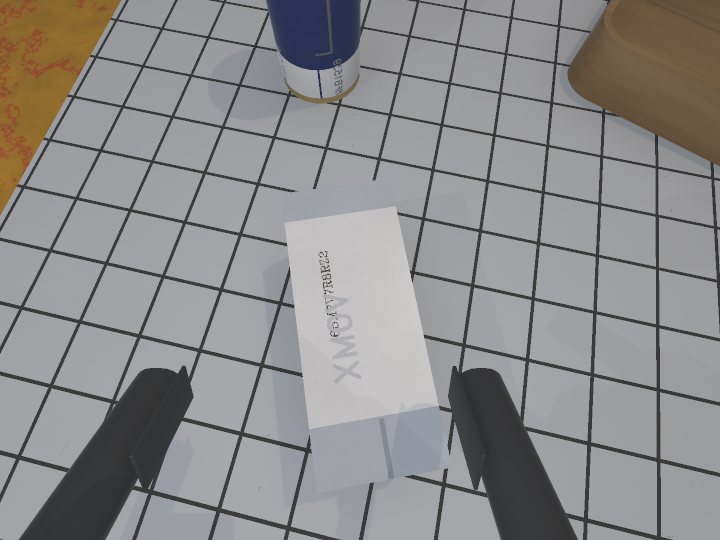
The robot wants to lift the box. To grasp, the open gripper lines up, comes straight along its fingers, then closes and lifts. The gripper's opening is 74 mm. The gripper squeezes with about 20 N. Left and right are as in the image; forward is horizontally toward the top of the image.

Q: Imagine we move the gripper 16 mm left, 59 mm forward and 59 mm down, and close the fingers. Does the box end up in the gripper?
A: No

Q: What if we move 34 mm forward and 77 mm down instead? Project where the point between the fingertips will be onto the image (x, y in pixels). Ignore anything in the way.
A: [335, 313]

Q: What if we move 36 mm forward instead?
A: [324, 262]

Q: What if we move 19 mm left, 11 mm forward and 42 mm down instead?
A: [283, 353]

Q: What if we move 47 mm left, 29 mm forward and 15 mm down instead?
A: [190, 294]
